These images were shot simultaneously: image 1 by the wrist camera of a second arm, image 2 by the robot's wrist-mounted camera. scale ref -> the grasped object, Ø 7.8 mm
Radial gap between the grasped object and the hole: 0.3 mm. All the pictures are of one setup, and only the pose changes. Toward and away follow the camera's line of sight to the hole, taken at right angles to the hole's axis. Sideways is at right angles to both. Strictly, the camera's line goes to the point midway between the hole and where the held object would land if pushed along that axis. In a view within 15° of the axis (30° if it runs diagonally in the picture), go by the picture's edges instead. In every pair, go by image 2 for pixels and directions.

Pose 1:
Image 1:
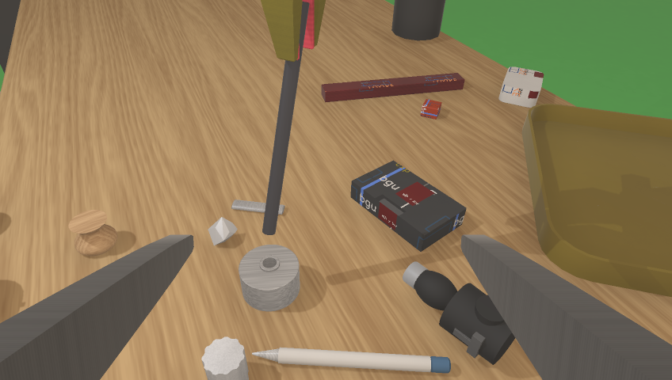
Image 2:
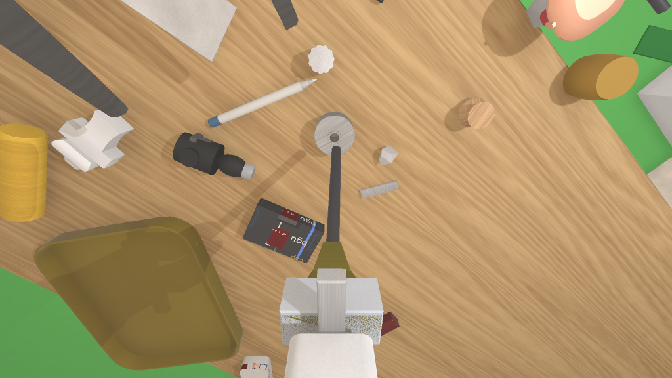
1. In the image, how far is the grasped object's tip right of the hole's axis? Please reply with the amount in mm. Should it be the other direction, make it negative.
1.4
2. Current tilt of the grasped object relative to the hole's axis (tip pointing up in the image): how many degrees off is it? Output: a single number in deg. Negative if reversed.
18

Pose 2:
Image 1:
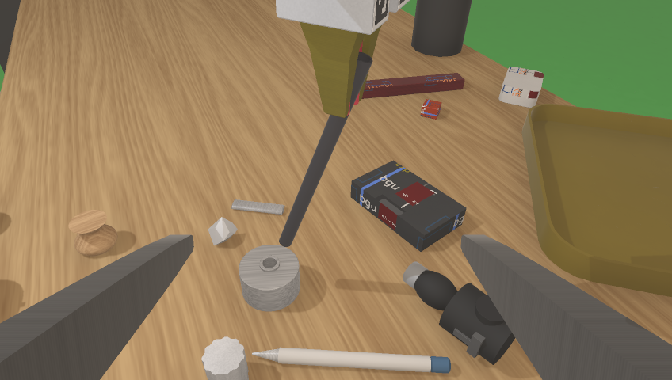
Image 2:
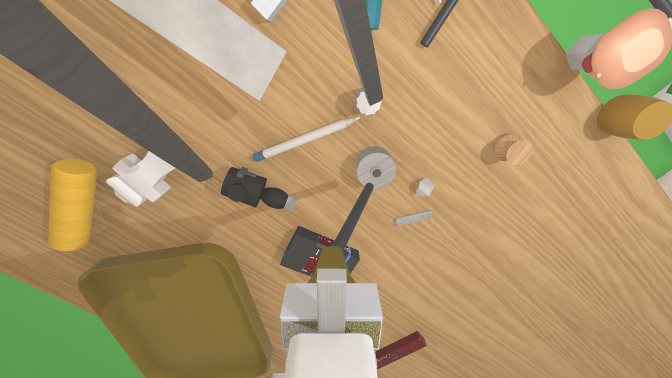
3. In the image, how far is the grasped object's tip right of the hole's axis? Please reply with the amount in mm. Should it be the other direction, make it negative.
-10.0

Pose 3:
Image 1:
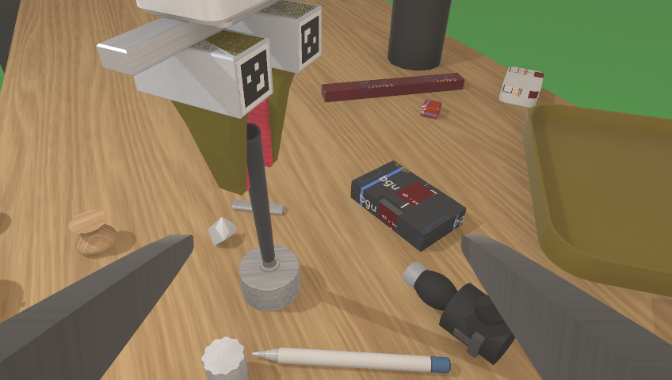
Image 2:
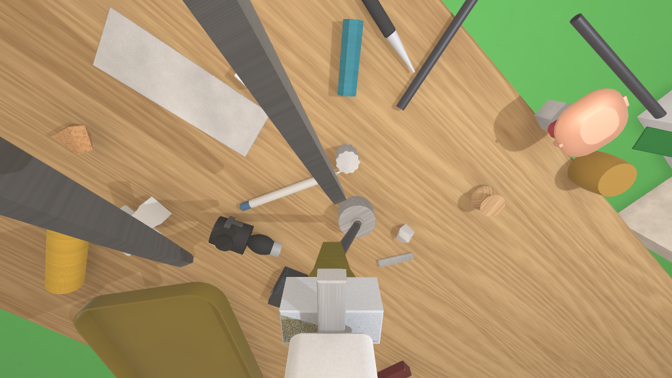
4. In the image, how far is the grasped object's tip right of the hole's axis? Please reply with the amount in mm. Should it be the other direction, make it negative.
-1.5
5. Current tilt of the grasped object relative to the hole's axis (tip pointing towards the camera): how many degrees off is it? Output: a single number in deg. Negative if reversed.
-22

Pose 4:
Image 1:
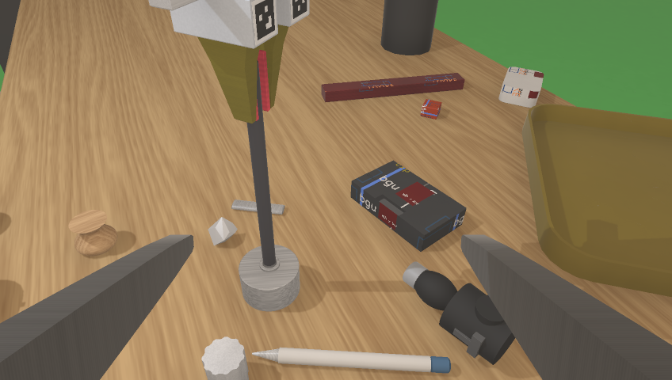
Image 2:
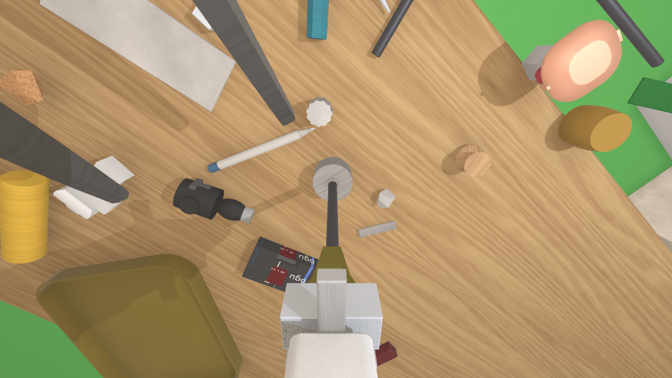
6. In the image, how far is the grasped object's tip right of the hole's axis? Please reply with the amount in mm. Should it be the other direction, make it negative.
0.0
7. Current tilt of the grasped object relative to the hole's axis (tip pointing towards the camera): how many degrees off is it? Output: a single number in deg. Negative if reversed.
0
